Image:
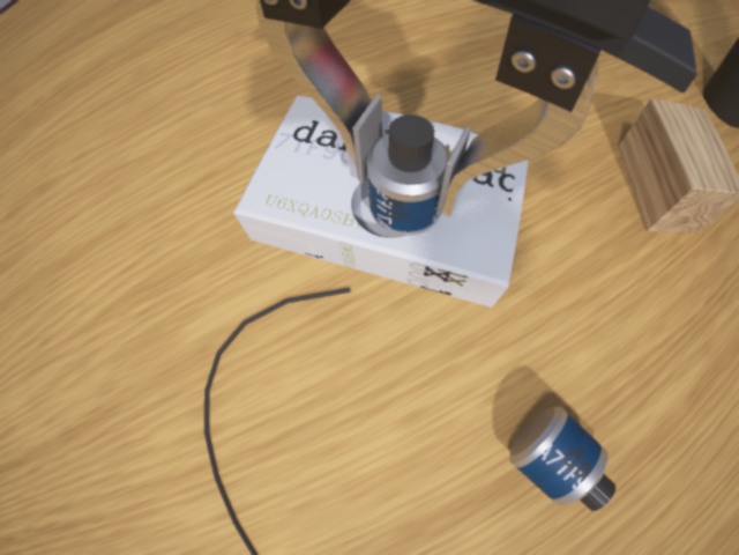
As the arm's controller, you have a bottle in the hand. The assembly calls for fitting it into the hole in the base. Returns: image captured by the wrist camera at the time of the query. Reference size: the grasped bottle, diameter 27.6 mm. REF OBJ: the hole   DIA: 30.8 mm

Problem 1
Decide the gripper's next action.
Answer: Swing the bottle's top 2 degrees to the near side, pivoting on its lower end. Shift the bottle 5.8 mm left and 2.5 mm to the far side. Then slide it straight in.
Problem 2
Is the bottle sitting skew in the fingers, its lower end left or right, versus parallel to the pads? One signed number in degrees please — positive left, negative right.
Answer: -1
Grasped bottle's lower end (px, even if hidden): (405, 206)
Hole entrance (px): (390, 202)
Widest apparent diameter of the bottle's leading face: 62 px
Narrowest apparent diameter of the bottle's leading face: 52 px
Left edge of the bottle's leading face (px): (374, 204)
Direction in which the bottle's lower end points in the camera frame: [0.03, 0.39, 0.92]
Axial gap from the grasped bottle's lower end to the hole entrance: 2.0 mm
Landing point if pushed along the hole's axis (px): (405, 208)
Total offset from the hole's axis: 6.3 mm
